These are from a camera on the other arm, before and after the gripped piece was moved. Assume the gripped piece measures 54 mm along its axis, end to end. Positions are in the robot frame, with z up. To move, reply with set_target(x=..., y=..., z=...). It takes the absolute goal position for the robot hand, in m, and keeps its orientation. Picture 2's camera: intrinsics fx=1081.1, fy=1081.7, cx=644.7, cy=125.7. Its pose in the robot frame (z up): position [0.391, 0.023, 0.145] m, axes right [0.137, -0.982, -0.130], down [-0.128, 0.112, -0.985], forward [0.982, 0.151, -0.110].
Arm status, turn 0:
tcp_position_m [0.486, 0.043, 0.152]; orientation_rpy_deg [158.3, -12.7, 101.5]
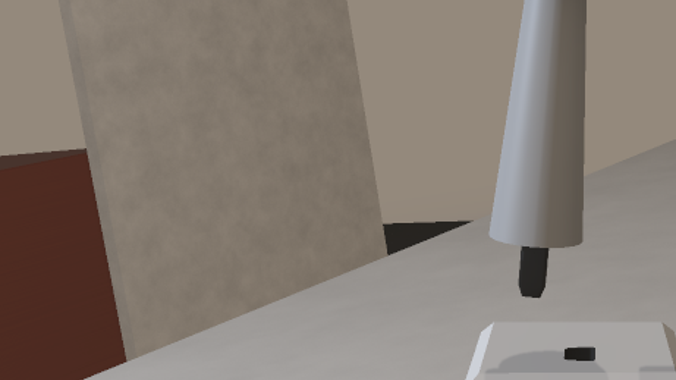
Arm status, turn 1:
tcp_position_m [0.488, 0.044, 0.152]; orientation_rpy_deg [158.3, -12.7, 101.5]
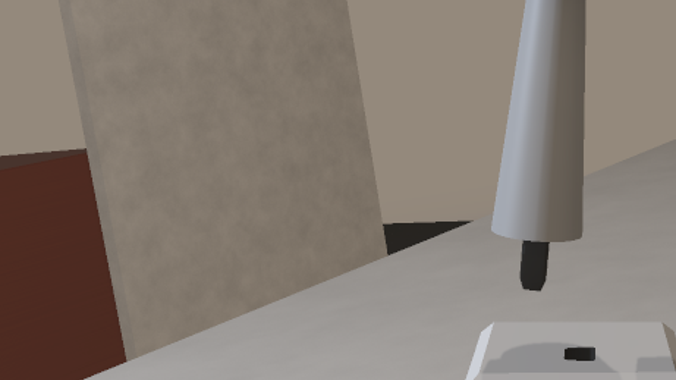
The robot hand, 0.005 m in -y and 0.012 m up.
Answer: set_target(x=0.488, y=0.039, z=0.164)
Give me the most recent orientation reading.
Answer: [158.3, -12.7, 101.5]
